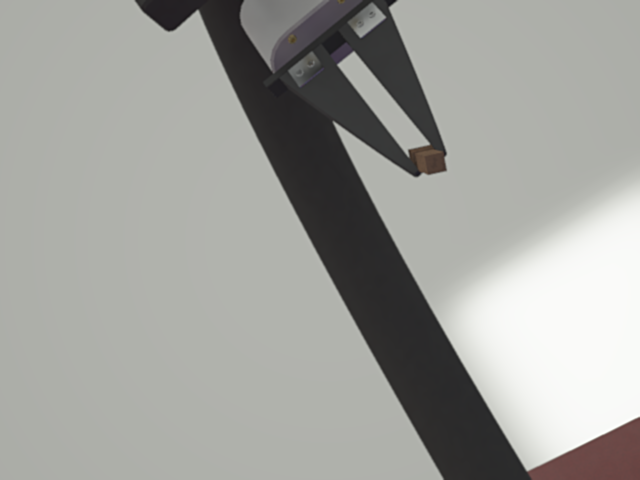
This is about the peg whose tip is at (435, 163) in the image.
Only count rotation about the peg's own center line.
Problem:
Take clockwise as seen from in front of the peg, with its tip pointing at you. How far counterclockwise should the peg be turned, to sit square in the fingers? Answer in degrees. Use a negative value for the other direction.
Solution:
26

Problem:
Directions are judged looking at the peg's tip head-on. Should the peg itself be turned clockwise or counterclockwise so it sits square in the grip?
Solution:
counterclockwise

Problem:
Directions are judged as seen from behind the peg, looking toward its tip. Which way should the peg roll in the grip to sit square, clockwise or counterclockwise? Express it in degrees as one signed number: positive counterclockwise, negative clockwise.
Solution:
-26

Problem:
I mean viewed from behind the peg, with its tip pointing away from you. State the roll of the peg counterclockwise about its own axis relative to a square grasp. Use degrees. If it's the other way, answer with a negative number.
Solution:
26
